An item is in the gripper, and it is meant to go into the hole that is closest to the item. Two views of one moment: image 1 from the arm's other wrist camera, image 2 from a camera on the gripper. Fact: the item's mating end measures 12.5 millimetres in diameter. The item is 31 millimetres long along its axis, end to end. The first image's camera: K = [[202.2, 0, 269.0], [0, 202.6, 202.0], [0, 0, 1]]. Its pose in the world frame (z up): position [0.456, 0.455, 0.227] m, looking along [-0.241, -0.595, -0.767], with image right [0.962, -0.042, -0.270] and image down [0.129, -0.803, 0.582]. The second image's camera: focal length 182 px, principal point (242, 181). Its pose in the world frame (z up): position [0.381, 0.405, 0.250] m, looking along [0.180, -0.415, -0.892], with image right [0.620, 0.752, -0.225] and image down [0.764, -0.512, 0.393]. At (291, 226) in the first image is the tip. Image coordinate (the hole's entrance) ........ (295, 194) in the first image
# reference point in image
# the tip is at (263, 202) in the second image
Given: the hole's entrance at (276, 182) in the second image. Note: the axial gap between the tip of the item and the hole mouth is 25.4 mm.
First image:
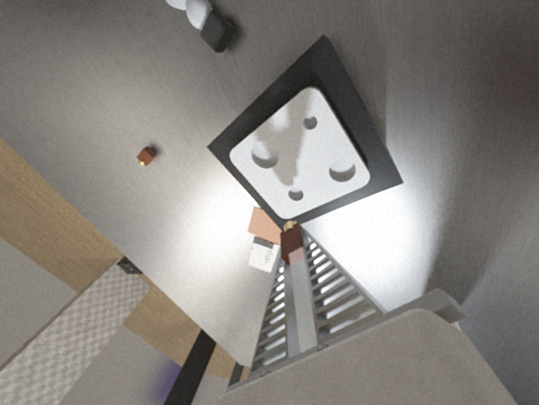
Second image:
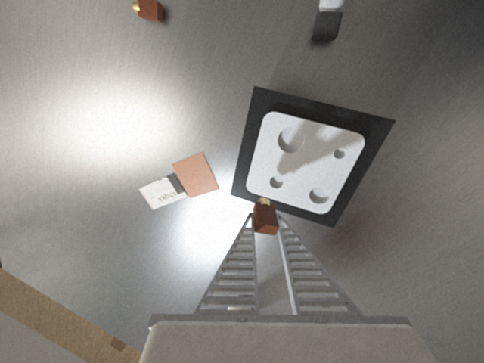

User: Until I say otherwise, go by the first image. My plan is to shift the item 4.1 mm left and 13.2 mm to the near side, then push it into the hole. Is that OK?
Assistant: No. Swing the item's back end 14.2° left and 6.3° to the far side, pivoting on its tip. Then make that move, and slide it straight in.
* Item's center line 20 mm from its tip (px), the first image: (293, 244)
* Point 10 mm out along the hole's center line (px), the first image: (293, 201)
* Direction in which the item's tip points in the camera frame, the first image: [0.01, -0.55, 0.84]
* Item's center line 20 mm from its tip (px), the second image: (265, 219)
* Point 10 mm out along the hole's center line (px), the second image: (275, 186)
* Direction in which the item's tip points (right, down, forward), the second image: [0.01, -0.55, 0.84]
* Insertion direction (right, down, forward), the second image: [0.23, -0.39, 0.89]
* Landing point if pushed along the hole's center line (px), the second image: (266, 190)
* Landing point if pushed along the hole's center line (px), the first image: (296, 207)
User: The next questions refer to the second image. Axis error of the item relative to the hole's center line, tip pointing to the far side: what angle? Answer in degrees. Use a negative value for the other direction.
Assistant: -8.3
